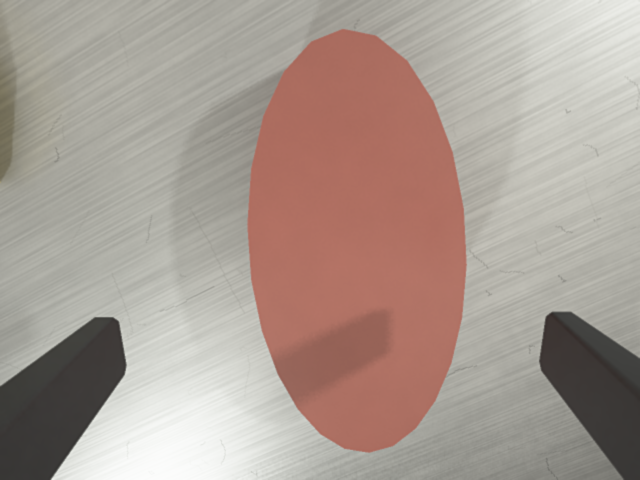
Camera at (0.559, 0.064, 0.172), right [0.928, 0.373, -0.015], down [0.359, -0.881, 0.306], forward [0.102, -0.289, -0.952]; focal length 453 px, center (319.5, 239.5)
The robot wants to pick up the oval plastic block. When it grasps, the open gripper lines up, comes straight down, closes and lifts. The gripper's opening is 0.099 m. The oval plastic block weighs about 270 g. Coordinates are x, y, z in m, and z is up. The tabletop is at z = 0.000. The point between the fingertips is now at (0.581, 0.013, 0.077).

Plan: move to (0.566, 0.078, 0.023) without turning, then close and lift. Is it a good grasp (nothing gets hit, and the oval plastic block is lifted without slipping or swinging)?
No.

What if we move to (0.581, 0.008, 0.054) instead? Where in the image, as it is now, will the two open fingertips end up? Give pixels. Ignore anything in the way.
(153, 314) and (496, 310)

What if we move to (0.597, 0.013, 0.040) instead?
(223, 300) and (535, 296)

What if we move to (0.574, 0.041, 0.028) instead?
(192, 183) and (501, 178)

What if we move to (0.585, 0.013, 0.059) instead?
(168, 314) and (526, 310)

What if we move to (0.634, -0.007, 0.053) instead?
(305, 412) and (624, 410)

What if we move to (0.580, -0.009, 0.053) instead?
(138, 360) and (466, 356)
